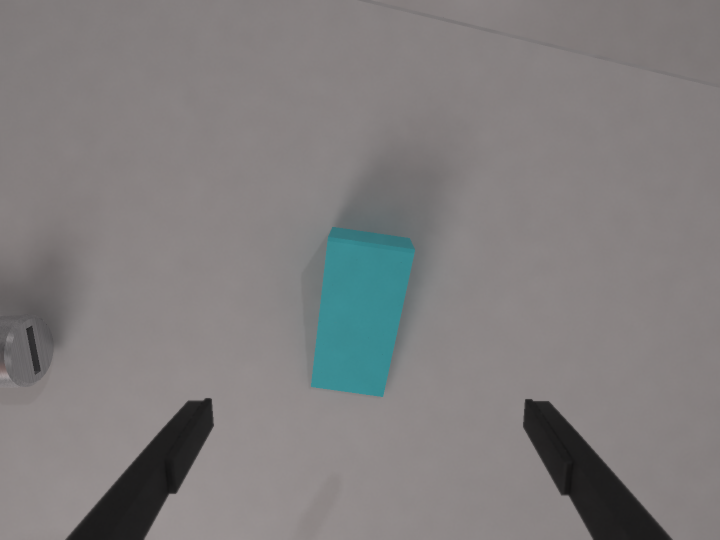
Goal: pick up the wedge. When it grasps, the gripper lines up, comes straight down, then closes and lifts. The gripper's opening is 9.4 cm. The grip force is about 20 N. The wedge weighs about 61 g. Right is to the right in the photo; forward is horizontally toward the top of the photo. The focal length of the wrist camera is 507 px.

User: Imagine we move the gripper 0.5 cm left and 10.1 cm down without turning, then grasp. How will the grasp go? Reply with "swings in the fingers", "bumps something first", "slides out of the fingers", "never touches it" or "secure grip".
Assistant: never touches it

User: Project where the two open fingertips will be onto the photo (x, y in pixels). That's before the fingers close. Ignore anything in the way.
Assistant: (263, 308) and (452, 308)

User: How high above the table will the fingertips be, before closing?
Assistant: 2.8 cm

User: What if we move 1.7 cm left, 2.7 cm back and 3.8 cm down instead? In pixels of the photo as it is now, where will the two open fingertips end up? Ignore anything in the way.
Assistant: (202, 425) and (444, 426)

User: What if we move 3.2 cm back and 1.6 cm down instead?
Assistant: (233, 470) and (502, 471)

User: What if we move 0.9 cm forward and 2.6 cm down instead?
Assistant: (233, 350) and (503, 350)

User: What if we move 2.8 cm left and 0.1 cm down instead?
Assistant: (124, 409) and (430, 410)

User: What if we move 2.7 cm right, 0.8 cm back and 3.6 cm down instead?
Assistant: (313, 384) and (565, 384)

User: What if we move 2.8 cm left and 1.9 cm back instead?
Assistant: (127, 465) and (428, 466)

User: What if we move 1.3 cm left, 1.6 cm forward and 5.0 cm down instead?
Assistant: (215, 310) and (454, 309)
